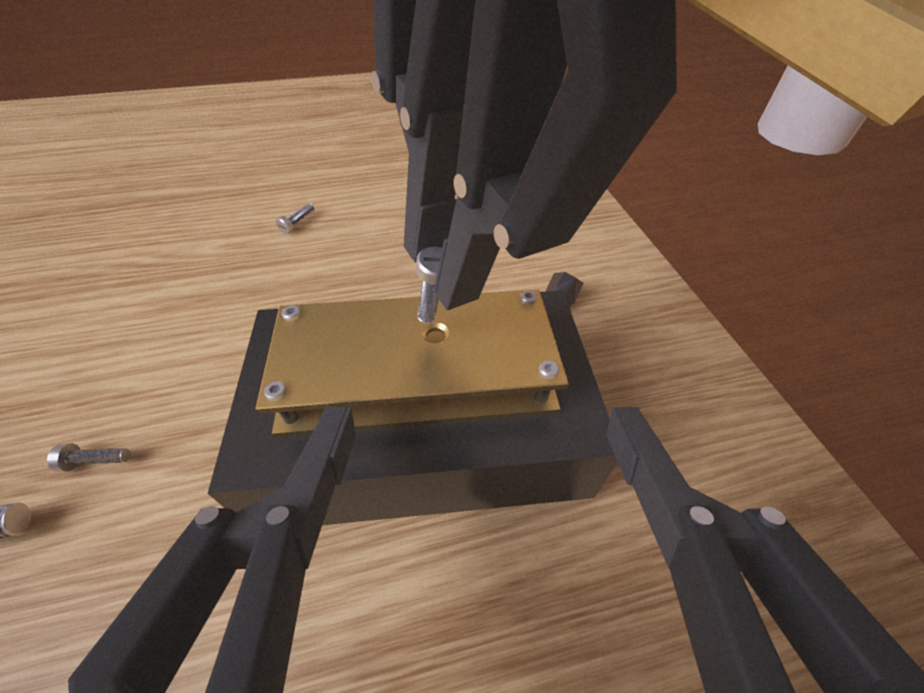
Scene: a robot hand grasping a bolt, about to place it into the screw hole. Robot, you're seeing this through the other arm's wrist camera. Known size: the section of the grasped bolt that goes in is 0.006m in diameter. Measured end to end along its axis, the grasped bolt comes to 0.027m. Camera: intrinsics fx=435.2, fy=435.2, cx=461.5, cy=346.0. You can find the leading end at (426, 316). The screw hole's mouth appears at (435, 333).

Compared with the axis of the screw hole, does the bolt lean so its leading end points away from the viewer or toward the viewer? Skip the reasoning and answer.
away
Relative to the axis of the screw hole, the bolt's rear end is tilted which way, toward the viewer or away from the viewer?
toward
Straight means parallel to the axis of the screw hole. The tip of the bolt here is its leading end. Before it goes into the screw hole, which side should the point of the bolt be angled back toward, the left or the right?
It should be angled back toward the right.
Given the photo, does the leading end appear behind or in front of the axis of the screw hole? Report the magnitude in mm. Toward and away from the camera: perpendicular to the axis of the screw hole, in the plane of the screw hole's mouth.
1.4 mm in front
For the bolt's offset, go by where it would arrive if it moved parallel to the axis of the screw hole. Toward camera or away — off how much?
1.4 mm toward the camera.
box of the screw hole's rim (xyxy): [425, 325, 445, 340]
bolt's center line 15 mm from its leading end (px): (431, 287)
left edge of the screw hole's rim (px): (425, 333)
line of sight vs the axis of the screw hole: 41°
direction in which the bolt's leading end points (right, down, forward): [-0.18, 0.54, 0.82]
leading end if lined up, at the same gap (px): (434, 312)
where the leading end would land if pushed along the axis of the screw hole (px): (427, 336)
